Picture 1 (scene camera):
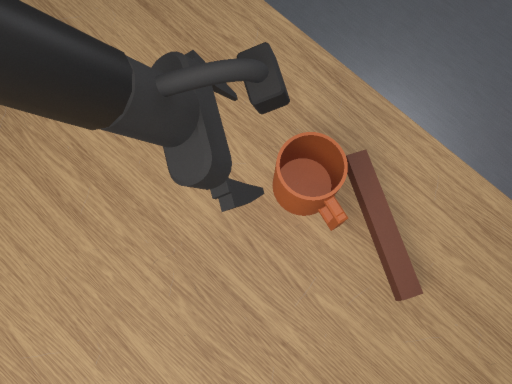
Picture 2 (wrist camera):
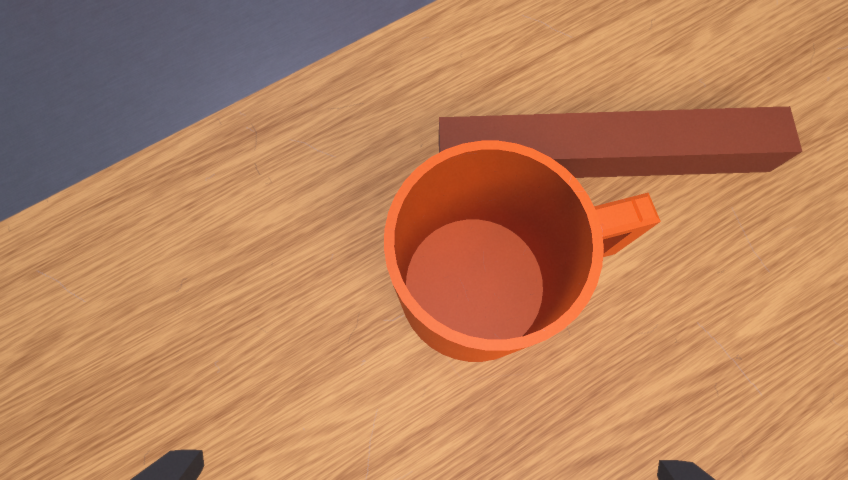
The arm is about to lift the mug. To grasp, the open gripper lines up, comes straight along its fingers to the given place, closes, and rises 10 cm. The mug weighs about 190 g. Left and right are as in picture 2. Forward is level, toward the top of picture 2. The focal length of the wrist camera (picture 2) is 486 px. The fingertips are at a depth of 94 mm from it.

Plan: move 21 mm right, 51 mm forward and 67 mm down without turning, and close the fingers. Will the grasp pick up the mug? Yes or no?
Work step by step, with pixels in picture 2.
Open fingertips: [364, 275] and [614, 278]
Their height above the table: 69 mm
Way in: clear.
The fingers overlap it by 15 mm from their tips.
Width at the pads: 70 mm
Once gripped, the pads press on it about 5° from head-on.
Weight: about 190 g
Center of mass: [493, 266]
The pads can hold that.
Answer: Yes

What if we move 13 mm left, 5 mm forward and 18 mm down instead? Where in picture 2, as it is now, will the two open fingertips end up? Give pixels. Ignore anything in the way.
[185, 421] and [563, 429]

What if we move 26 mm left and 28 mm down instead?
[148, 441] and [500, 448]

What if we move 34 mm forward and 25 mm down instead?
[262, 305] and [598, 310]

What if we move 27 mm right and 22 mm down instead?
[358, 445] and [733, 453]

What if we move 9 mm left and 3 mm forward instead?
[160, 438] and [608, 448]

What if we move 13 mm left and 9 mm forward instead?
[144, 407] and [584, 416]
